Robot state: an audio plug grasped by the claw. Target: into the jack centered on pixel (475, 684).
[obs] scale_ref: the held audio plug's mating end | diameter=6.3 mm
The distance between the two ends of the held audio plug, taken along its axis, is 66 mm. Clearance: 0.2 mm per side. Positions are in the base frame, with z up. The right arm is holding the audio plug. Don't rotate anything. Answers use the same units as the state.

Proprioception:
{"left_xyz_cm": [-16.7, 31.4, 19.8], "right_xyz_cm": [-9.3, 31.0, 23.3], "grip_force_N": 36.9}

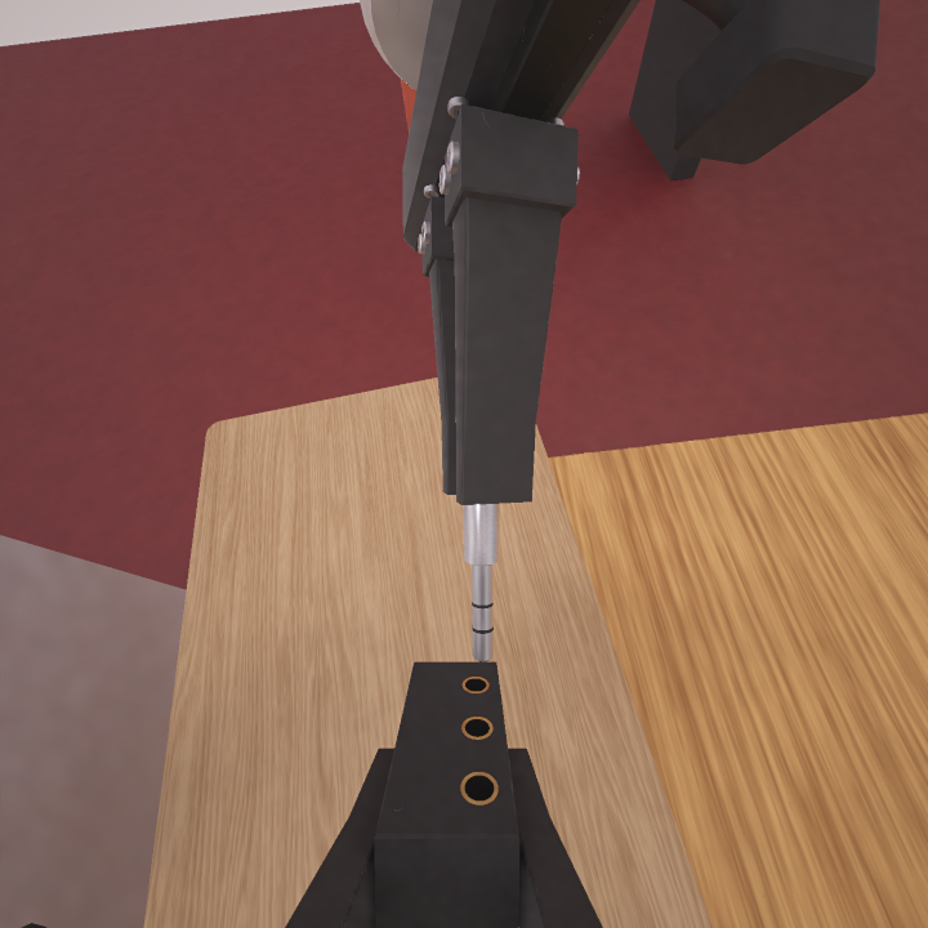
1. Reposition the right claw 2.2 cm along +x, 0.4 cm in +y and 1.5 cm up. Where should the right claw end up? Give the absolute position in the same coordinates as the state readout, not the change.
[-7.1, 31.4, 24.8]
